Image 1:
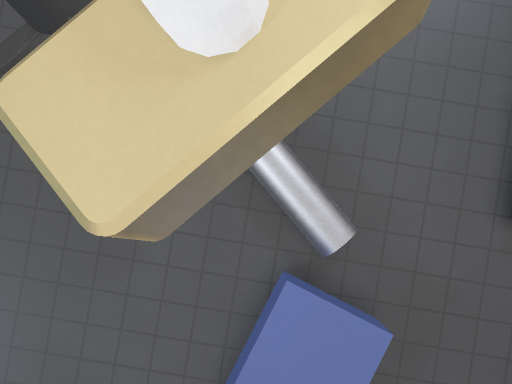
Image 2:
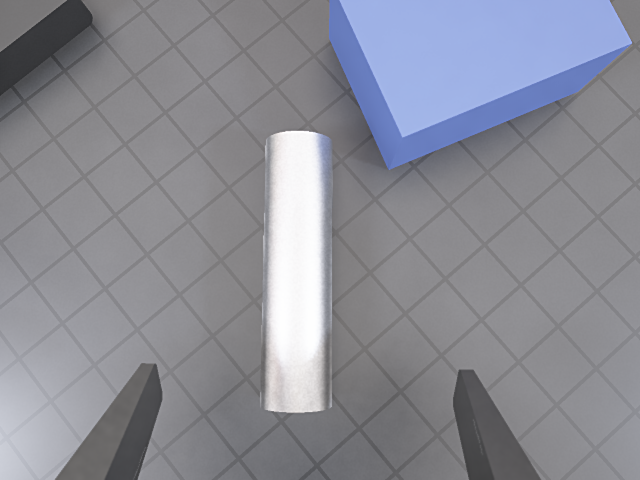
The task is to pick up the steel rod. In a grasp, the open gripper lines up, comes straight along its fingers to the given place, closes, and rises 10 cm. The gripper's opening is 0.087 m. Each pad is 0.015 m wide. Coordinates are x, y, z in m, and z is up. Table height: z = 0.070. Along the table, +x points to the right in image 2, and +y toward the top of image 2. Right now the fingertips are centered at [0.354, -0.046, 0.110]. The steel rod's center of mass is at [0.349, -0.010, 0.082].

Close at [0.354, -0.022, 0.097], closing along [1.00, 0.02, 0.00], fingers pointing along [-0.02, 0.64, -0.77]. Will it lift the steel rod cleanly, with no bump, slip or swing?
No.
